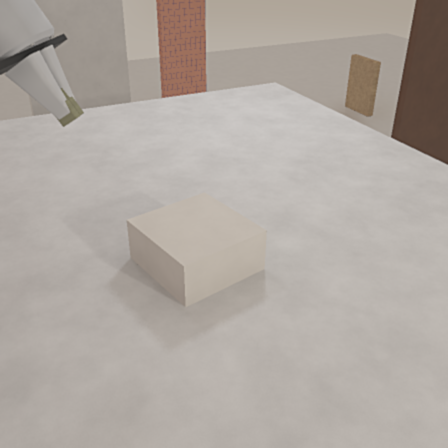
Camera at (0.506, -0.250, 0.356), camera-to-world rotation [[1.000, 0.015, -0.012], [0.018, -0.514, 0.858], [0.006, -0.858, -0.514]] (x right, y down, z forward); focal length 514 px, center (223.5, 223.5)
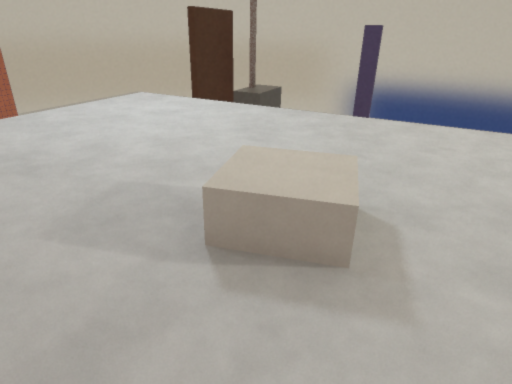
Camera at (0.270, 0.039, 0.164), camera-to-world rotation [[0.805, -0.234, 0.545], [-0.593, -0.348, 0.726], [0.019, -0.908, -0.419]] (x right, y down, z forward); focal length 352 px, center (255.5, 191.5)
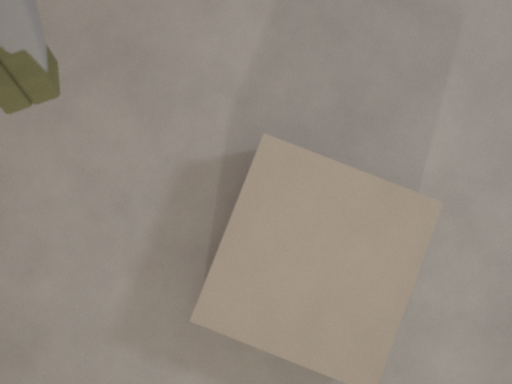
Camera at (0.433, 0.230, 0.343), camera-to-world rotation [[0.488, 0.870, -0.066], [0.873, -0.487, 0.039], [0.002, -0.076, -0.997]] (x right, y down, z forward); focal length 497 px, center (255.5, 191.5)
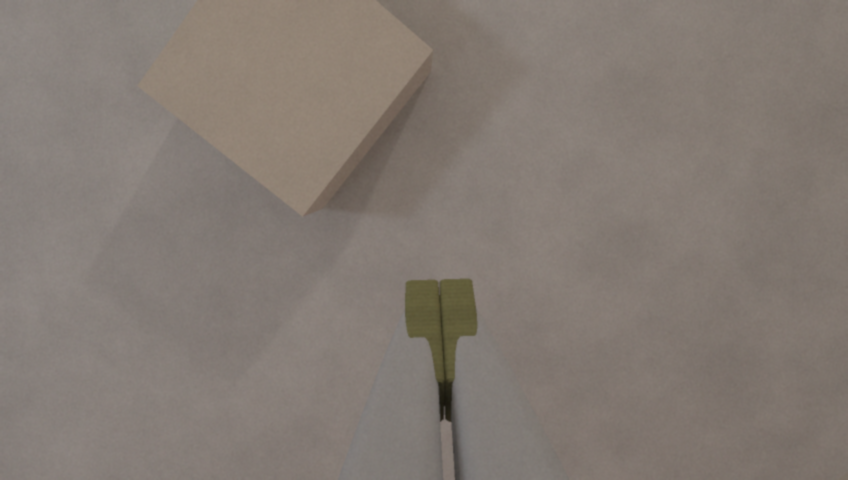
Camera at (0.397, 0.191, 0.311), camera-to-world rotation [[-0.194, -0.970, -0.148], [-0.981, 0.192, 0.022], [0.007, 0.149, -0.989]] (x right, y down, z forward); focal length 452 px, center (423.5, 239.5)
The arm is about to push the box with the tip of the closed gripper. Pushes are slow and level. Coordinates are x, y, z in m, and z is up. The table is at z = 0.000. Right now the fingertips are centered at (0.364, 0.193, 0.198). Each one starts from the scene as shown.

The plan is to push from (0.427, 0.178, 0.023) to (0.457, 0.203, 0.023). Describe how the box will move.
It slides, and turns counterclockwise by about 10° (seen from above).

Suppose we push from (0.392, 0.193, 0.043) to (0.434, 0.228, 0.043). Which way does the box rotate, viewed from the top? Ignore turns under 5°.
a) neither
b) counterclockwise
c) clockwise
a

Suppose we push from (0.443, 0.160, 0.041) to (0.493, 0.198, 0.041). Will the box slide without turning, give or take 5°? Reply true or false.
false
